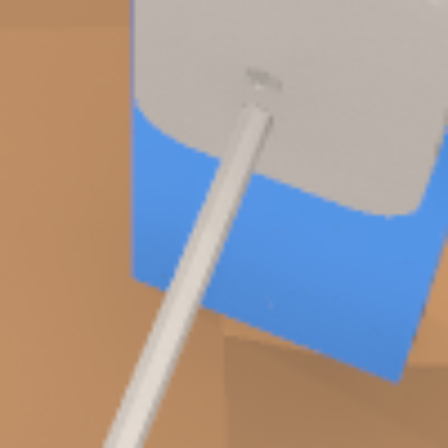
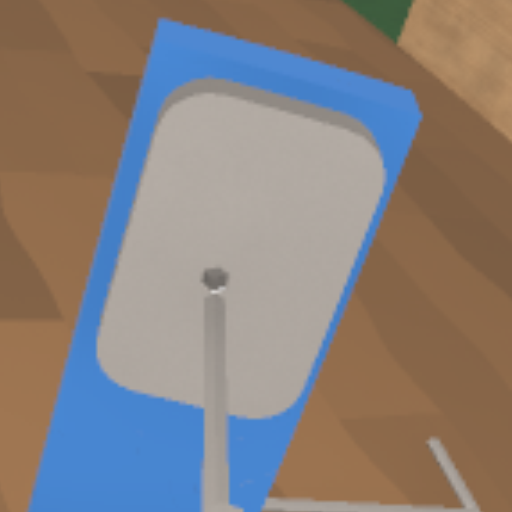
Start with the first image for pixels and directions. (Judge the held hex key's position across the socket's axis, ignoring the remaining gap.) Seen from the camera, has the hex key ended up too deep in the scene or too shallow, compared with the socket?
Too deep
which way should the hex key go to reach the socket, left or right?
left
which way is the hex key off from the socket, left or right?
right
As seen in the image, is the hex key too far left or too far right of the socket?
Too far right
